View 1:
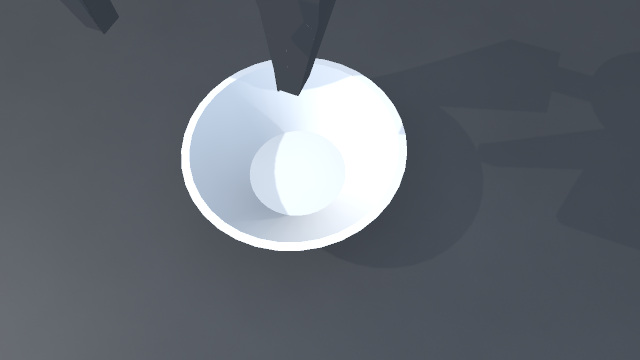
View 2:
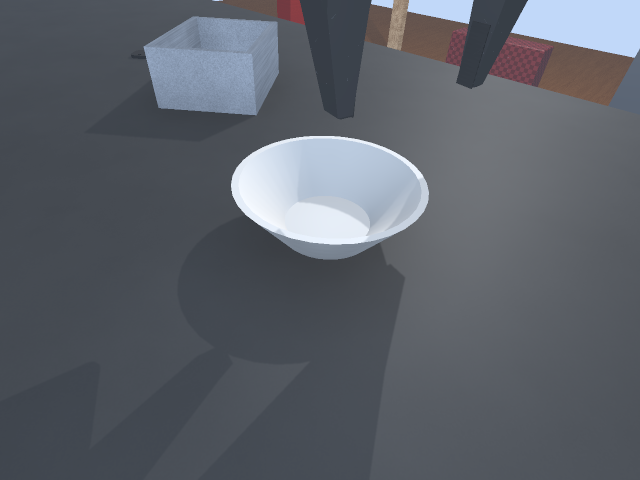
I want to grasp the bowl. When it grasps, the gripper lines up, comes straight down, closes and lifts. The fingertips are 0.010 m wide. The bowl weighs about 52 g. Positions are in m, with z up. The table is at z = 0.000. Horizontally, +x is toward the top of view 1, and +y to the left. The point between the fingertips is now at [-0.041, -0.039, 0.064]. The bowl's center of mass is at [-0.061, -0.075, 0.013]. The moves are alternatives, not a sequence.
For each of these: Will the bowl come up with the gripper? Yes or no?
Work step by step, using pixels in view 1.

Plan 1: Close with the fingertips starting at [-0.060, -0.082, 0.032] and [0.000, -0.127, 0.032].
Open fingertips: [309, 138] and [404, 31]
Their height above the table: 0.032 m
Way in: clear.
Between the pads: nothing. They close 0.003 m short of it.
Answer: No

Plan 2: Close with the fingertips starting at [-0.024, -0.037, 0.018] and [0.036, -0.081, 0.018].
Open fingertips: [219, 92] and [312, 3]
Their height above the table: 0.018 m
Way in: a finger hits the bowl at [222, 82].
Answer: No
